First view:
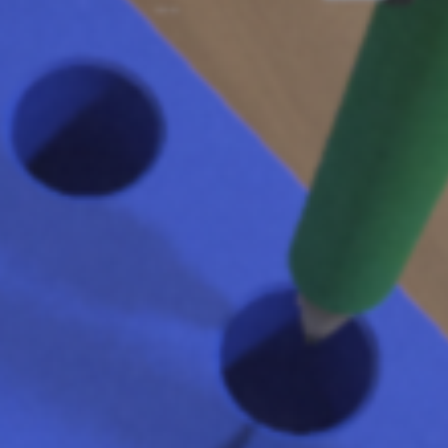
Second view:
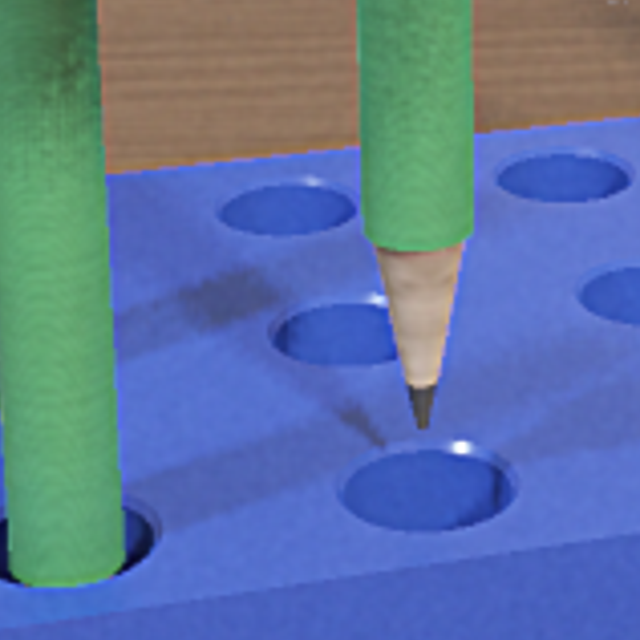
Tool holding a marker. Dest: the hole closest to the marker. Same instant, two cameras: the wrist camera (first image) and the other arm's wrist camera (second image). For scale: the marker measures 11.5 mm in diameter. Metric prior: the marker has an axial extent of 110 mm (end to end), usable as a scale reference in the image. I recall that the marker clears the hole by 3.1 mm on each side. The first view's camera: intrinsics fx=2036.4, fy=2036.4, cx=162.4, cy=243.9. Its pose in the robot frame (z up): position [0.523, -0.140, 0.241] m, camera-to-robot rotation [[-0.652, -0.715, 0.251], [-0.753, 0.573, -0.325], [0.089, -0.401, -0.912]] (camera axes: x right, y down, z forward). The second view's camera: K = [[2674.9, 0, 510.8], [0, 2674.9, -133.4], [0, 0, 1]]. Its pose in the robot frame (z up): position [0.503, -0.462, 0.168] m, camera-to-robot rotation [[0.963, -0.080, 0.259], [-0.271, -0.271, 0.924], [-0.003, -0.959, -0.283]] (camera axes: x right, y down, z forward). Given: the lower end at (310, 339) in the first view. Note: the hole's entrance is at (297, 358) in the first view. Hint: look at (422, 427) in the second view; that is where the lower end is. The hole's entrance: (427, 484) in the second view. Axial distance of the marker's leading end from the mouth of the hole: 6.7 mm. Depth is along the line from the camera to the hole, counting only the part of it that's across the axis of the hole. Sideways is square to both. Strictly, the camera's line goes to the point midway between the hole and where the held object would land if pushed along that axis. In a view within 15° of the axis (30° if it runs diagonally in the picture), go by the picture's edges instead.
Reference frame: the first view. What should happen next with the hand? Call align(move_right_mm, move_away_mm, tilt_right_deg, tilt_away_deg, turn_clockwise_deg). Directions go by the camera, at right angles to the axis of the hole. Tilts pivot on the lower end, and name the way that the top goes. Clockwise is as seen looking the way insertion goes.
align(-0.5, 0.1, 0, 1, 0)
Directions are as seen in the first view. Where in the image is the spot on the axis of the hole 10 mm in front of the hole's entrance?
(311, 326)
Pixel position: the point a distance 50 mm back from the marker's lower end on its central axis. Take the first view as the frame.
(395, 140)
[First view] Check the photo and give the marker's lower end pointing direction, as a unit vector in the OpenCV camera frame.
[-0.08, 0.39, 0.92]
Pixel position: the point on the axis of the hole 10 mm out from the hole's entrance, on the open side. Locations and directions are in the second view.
(426, 397)
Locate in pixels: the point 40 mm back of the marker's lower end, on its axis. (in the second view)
(415, 63)
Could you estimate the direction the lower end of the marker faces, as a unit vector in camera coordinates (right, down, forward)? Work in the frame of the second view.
[0.01, 0.96, 0.27]
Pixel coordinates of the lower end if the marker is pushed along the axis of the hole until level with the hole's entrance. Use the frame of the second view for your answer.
(423, 485)
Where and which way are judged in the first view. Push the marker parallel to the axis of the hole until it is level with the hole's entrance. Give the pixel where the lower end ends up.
(301, 361)
